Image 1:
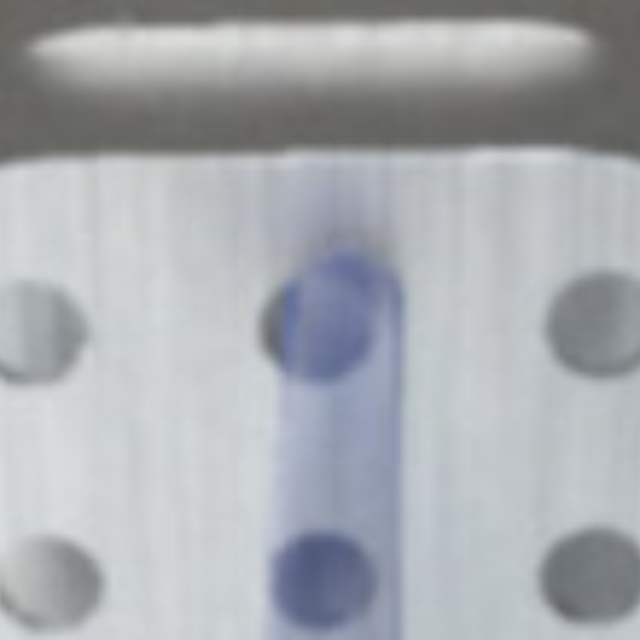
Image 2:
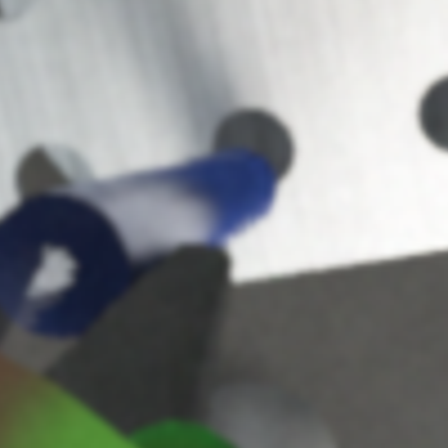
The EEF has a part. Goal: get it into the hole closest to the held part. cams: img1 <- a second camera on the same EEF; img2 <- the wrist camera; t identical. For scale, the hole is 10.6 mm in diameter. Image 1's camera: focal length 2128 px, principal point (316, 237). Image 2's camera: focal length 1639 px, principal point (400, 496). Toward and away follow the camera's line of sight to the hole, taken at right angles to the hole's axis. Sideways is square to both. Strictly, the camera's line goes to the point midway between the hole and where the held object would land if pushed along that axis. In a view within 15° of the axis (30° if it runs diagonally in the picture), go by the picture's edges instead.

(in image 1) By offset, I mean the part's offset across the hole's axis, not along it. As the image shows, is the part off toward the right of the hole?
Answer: Yes

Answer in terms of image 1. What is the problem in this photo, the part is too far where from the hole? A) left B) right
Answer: B

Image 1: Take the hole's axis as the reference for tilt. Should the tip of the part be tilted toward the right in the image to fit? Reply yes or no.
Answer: no

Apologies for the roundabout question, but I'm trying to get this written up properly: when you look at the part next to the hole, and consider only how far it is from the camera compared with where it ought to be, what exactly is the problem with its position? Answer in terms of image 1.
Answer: It's too close to the camera

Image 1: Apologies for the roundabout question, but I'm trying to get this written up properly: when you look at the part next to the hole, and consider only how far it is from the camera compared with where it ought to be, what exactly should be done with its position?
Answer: Move it farther from the camera

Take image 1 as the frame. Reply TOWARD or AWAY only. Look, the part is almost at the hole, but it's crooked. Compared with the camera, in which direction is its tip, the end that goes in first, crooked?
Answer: TOWARD

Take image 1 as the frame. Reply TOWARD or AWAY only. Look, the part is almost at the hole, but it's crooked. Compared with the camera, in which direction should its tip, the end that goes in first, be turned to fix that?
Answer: AWAY

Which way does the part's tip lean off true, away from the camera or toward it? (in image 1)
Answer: Toward
